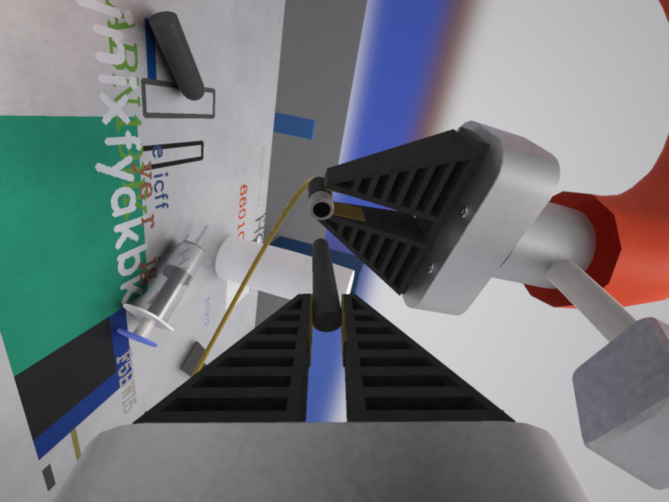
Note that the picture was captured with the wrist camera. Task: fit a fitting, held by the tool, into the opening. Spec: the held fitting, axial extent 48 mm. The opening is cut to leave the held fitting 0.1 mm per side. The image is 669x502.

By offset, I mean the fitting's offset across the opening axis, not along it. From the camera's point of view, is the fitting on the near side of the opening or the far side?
The far side.

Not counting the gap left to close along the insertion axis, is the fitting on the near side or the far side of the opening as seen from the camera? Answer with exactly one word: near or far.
far

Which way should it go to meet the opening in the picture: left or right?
Right

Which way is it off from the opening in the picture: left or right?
Left

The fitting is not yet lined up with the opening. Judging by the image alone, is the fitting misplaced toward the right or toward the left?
Toward the left
